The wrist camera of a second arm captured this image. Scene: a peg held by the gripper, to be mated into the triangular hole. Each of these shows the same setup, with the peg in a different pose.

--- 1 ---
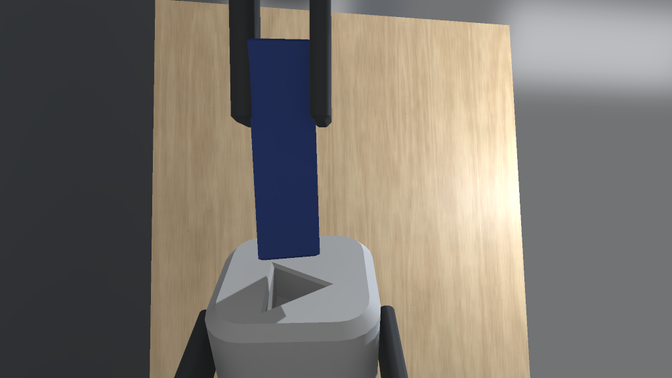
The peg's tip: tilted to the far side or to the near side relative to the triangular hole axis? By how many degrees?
Near side, 18.0°
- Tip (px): [288, 253]
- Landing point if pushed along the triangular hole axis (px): [290, 279]

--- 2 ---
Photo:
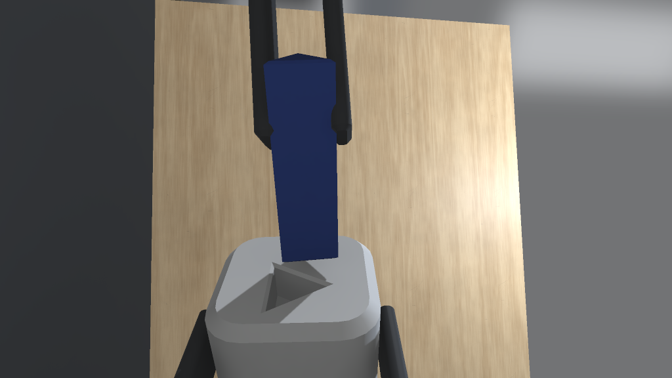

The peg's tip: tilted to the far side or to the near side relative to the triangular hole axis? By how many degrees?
Far side, 0.1°
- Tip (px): [309, 252]
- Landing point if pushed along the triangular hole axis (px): [310, 261]

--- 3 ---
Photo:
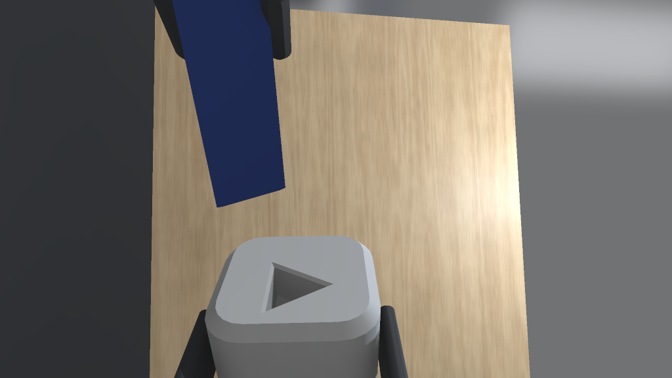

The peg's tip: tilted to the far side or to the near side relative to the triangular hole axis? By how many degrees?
Far side, 6.0°
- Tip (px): [246, 190]
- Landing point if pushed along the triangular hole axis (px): [259, 292]

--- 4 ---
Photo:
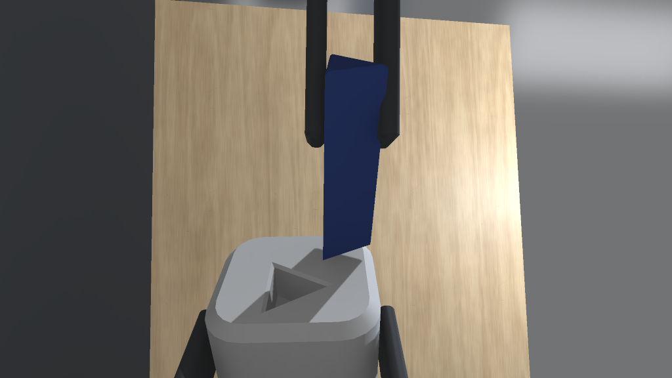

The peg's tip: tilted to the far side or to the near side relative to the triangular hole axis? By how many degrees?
Far side, 7.6°
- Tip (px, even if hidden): [340, 244]
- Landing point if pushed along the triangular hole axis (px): [340, 252]

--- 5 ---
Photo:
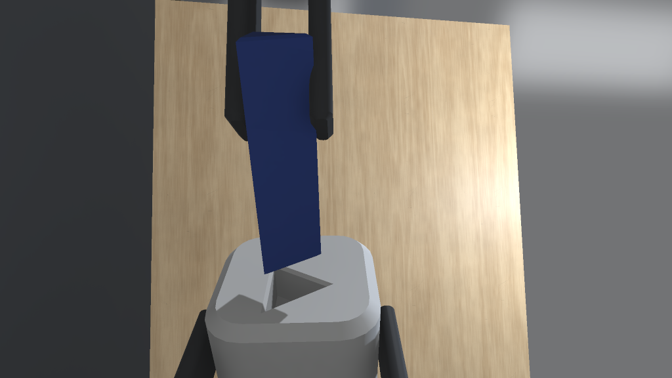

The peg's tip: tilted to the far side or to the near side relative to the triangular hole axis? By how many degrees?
0.0°
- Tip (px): [286, 256]
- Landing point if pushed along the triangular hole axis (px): [288, 284]

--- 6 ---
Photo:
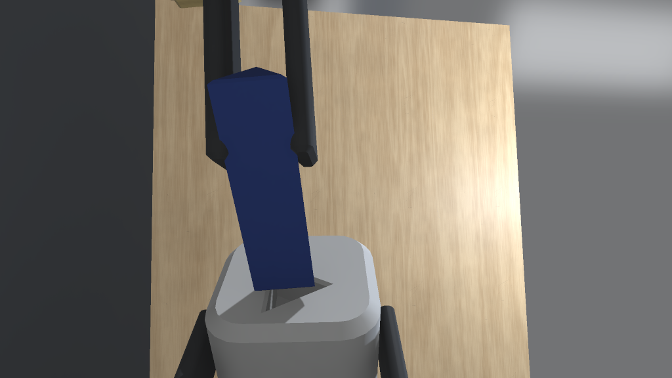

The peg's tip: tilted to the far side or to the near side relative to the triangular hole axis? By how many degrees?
Far side, 0.3°
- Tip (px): [286, 278]
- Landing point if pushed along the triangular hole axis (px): [287, 285]

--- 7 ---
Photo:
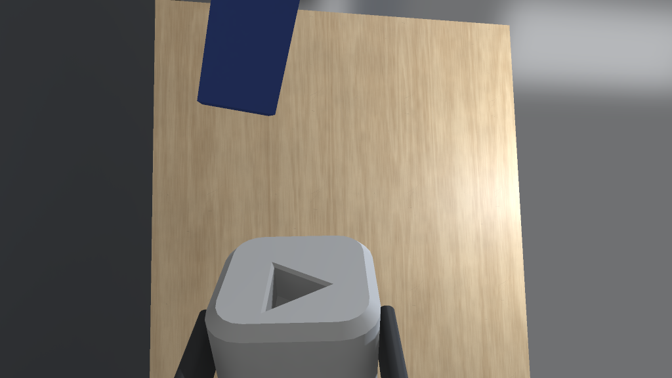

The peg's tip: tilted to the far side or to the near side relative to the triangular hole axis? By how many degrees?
Near side, 1.2°
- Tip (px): [233, 105]
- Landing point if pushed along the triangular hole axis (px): [258, 287]
